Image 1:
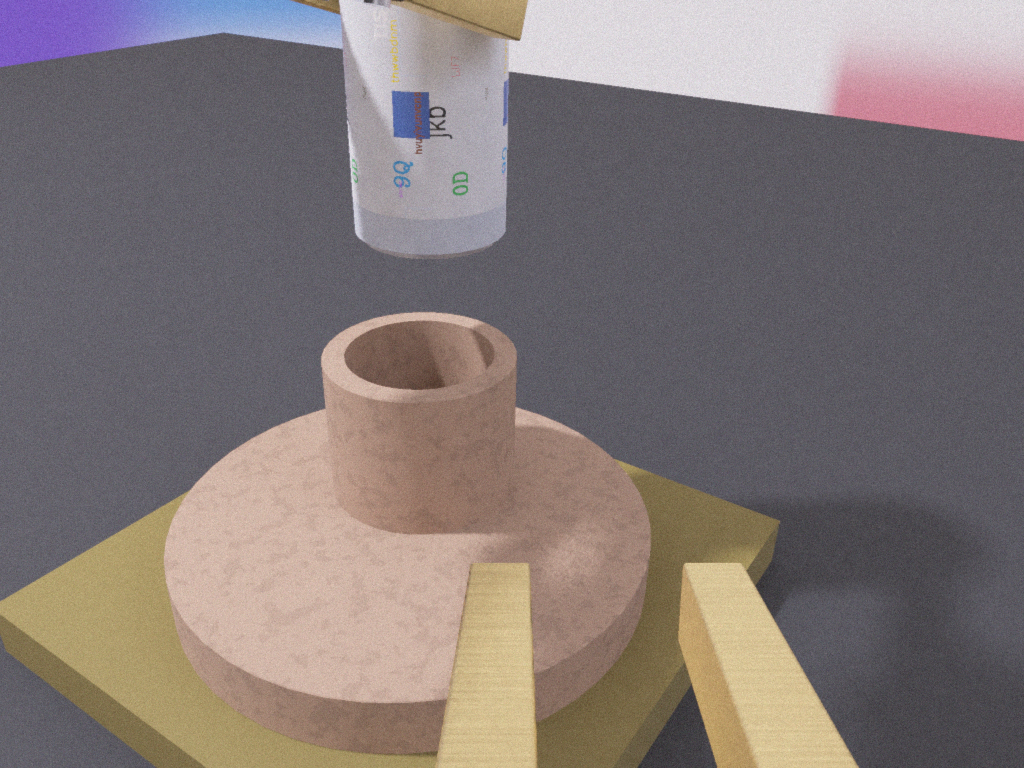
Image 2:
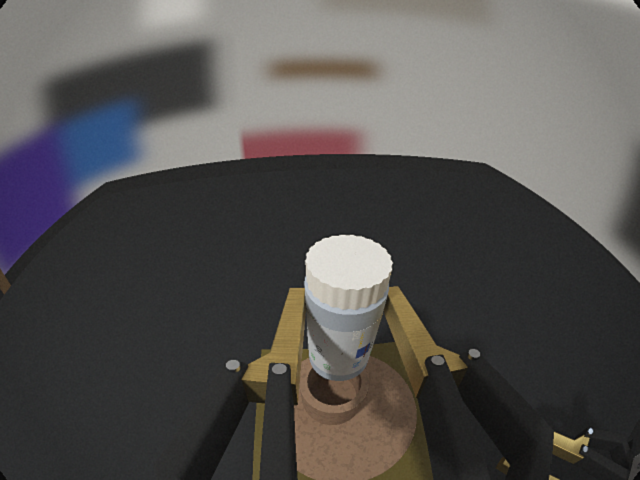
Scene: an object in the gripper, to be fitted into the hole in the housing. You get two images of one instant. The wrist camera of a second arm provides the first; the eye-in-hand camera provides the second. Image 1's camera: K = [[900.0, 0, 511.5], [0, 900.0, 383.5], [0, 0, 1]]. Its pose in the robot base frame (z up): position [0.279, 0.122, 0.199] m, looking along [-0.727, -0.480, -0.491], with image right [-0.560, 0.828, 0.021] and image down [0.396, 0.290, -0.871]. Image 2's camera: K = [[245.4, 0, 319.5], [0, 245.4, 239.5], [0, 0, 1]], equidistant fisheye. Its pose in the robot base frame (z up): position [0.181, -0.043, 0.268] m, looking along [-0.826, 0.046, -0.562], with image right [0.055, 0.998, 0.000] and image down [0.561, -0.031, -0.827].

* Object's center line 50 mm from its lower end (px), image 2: (343, 311)
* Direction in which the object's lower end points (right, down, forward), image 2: [0.00, 0.83, 0.56]
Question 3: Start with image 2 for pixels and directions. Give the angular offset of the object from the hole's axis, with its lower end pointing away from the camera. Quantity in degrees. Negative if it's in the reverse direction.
0
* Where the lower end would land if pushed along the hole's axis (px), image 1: (433, 348)
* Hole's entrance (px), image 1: (419, 352)
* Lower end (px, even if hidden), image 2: (338, 356)
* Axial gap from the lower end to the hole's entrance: 35.1 mm
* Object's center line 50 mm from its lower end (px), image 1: (426, 39)
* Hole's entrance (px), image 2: (334, 380)
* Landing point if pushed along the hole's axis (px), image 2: (336, 376)
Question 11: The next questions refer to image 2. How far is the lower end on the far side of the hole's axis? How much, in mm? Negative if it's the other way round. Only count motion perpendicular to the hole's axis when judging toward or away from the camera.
4.5
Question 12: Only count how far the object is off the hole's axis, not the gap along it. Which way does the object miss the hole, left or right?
right
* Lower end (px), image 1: (431, 234)
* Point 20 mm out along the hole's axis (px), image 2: (335, 370)
